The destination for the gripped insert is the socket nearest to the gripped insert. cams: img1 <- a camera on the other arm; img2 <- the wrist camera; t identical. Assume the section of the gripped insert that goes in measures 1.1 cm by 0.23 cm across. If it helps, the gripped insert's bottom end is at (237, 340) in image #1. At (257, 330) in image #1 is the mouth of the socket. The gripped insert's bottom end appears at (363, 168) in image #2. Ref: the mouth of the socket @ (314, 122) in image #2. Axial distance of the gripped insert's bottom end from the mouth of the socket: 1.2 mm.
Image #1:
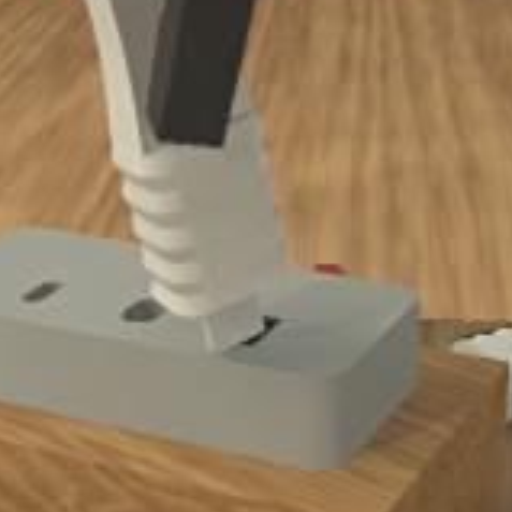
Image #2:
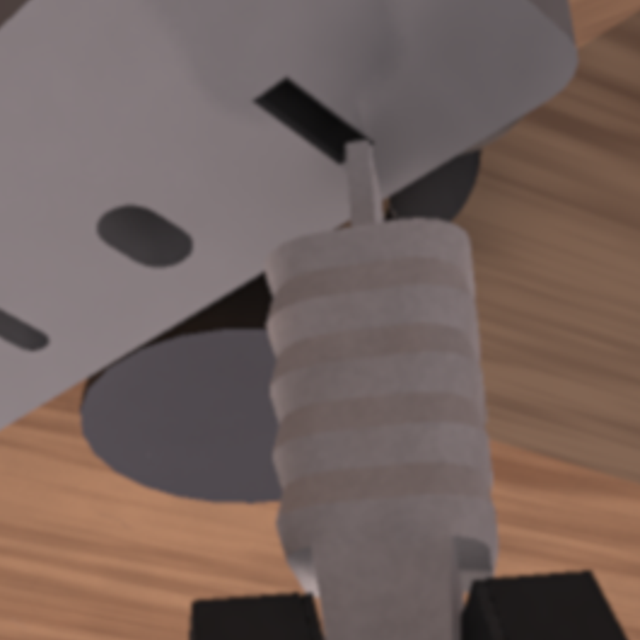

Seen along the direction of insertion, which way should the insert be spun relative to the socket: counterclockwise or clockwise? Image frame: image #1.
It should be spun counterclockwise.
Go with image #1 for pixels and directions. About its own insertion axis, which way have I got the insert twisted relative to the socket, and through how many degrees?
Clockwise, through 32 degrees.
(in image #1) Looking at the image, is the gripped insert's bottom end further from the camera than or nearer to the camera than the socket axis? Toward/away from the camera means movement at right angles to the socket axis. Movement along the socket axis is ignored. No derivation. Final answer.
nearer
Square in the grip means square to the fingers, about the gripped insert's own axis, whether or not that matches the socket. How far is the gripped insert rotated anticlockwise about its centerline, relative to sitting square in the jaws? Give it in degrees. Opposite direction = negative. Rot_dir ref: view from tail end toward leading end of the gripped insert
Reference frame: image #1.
19
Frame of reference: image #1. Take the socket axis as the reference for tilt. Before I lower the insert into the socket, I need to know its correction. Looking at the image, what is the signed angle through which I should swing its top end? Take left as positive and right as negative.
-10°
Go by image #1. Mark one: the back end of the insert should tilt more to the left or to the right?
right
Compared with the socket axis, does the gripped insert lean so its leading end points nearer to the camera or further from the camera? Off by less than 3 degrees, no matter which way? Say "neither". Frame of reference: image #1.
further
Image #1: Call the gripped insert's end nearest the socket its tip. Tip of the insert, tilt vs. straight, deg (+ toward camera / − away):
-5°
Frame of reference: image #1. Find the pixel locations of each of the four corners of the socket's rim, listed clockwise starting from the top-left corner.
(234, 341), (263, 317), (279, 319), (250, 344)
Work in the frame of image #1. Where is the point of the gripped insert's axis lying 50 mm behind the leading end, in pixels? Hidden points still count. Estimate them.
(171, 79)
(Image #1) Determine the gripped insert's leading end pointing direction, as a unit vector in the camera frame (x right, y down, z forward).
[0.20, 0.78, 0.59]
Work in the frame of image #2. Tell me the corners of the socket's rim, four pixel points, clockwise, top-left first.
(259, 100), (286, 81), (367, 143), (340, 160)
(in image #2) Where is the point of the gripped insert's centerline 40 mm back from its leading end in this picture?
(390, 545)
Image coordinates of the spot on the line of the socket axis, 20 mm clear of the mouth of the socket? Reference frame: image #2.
(319, 282)
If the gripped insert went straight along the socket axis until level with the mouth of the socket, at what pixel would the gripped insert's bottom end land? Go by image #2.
(363, 159)
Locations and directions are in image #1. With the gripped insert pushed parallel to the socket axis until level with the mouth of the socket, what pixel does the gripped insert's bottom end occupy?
(237, 346)
